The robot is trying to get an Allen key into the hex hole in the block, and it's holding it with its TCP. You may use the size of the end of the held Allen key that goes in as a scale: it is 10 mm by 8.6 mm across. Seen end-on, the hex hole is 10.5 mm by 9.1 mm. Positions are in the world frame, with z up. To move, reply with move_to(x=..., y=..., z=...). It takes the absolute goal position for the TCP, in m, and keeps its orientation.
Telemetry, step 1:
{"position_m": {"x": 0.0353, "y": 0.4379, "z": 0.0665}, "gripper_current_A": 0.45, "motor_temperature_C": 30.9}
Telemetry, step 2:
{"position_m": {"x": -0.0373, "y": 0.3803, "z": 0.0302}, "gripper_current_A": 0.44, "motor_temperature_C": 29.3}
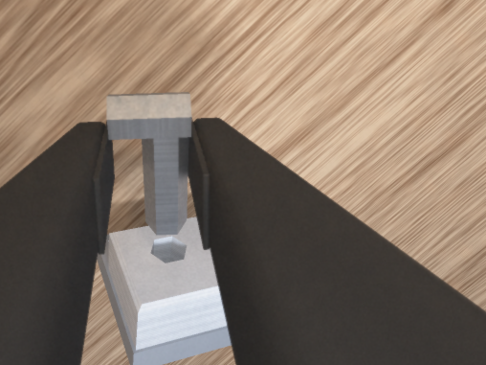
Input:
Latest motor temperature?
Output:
29.3 C
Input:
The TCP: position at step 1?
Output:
{"x": 0.0353, "y": 0.4379, "z": 0.0665}
